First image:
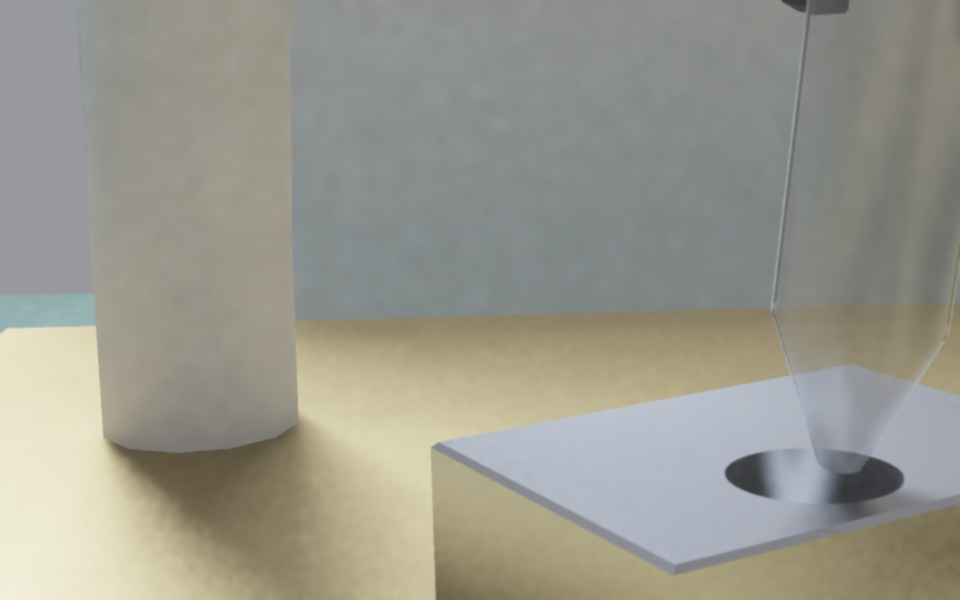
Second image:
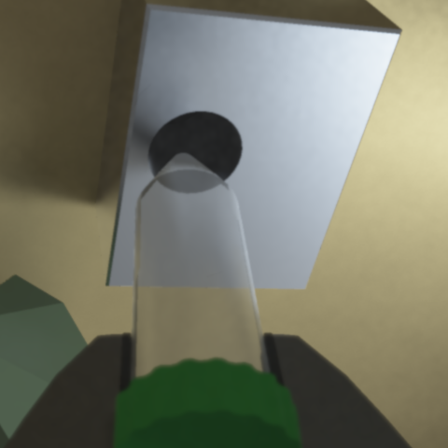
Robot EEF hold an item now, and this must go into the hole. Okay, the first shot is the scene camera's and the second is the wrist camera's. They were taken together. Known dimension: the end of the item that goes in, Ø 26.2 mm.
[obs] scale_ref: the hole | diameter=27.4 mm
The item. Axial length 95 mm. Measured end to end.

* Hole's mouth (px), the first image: [813, 474]
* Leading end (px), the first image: [839, 464]
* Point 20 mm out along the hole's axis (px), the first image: [815, 349]
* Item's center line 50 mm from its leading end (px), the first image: [883, 146]
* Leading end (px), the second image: [182, 162]
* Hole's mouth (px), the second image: [195, 153]
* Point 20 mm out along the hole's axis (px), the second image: [210, 193]
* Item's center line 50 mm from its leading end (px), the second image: [192, 284]
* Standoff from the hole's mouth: 2.3 mm
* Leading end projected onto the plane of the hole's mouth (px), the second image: [181, 158]
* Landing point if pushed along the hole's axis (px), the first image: [839, 478]

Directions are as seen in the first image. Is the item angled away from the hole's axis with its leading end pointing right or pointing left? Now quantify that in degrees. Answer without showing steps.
Left, 6.0°

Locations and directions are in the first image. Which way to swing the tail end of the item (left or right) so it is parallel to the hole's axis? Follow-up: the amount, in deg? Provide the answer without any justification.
Left, 6.0°

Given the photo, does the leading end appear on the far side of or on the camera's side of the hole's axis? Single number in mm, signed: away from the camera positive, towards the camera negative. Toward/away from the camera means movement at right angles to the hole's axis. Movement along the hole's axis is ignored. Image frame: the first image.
-1.6

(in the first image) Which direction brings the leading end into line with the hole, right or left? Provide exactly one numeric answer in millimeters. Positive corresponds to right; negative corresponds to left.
-3.9

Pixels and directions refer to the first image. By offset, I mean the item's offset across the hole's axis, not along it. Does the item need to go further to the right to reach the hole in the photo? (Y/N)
N

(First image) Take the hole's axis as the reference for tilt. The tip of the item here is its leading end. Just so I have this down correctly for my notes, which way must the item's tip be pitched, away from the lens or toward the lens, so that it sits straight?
Toward

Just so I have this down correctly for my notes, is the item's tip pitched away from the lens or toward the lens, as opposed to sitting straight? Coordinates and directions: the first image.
Away
